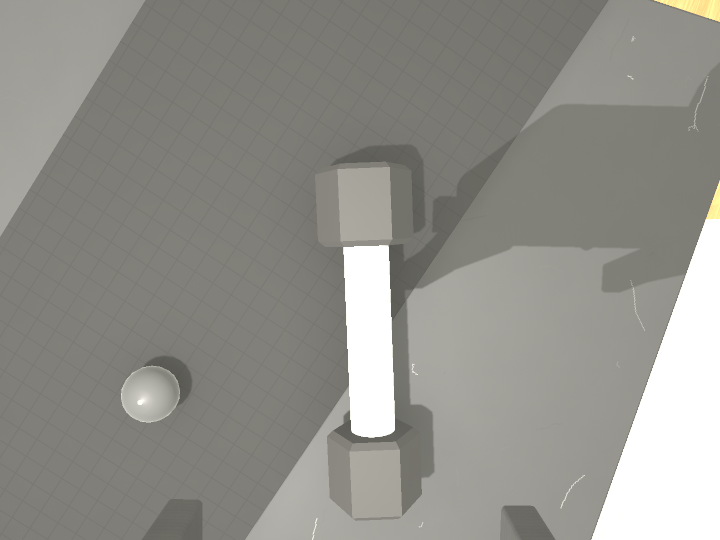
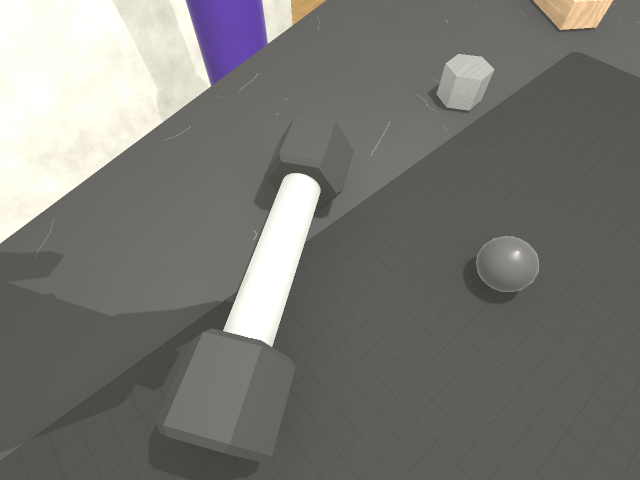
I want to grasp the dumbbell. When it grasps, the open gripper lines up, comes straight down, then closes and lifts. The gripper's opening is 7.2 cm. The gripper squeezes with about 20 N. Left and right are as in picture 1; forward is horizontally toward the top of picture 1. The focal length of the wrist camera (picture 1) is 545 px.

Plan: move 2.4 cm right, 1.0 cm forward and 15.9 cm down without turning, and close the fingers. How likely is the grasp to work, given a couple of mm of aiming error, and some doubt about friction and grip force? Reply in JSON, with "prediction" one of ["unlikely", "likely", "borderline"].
{"prediction": "borderline"}

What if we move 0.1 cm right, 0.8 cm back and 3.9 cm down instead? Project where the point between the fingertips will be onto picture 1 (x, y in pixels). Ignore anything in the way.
(354, 482)

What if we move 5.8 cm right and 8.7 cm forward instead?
(601, 162)

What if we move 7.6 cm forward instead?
(351, 210)

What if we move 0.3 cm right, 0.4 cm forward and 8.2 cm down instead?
(362, 401)

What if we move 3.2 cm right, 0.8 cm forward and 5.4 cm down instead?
(446, 417)

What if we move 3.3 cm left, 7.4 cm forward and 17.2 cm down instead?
(295, 224)
